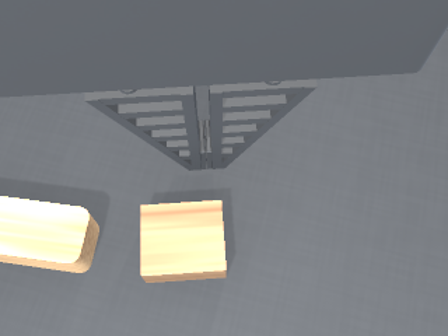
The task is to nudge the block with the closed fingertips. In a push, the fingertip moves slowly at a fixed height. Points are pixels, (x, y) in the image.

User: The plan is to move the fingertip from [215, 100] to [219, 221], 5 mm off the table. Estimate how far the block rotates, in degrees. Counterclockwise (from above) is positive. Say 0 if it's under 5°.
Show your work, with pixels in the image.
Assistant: In the image, it goes mostly down.
The center of mass is at [183, 241].
The push's line passes right of the center of mass.
Pushing down, right of the center of mass, turns it clockwise.
Answer: -17
